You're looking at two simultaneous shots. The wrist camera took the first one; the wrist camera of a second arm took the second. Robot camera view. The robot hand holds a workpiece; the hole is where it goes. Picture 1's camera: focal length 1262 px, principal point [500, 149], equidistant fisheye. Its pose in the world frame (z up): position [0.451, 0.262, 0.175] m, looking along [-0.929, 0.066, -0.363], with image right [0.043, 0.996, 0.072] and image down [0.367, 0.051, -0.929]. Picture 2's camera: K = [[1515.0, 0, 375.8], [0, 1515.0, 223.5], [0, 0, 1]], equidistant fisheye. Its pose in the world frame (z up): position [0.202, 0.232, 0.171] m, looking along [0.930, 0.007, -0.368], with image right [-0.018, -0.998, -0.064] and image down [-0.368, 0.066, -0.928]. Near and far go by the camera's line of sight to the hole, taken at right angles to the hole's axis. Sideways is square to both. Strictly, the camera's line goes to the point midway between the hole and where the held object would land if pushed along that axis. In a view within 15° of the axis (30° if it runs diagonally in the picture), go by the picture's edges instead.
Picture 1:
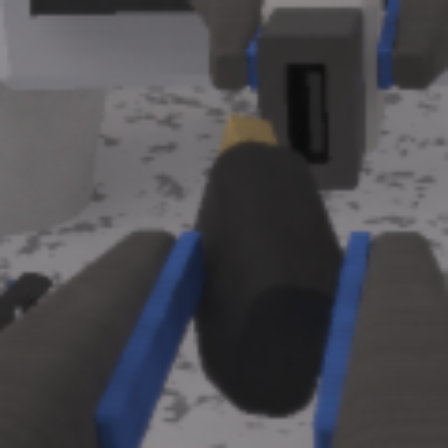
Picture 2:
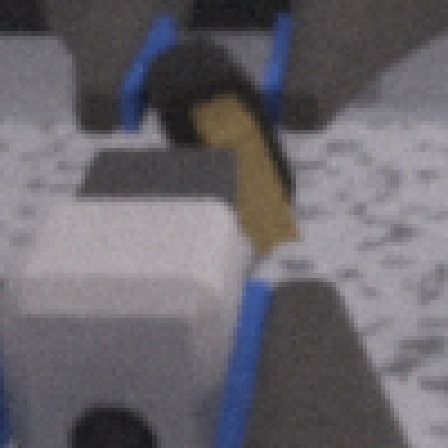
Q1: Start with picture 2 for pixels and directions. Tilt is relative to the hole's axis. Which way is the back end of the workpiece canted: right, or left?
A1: It's canted left.
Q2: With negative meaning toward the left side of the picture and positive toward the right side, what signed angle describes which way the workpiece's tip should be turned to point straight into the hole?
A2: -14°
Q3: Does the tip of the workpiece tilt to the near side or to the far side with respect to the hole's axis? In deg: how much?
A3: near side, 8°
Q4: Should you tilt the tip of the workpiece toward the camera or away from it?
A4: away
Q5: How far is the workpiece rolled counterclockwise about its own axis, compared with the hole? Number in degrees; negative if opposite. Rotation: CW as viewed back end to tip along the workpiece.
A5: -20
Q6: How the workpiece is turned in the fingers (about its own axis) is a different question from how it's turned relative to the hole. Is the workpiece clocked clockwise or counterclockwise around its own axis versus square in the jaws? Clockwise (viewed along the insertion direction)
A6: clockwise
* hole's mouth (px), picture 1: [307, 114]
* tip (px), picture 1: [234, 168]
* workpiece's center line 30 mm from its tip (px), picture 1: [272, 316]
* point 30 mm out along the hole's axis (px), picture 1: [269, 218]
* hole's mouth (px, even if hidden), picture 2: [170, 256]
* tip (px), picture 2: [255, 191]
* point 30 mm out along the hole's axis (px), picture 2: [208, 135]
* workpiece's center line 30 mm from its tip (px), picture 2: [203, 111]
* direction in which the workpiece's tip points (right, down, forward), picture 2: [0.27, 0.31, -0.91]
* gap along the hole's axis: 1.59 cm
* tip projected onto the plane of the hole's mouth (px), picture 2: [241, 262]
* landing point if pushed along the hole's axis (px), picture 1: [258, 118]
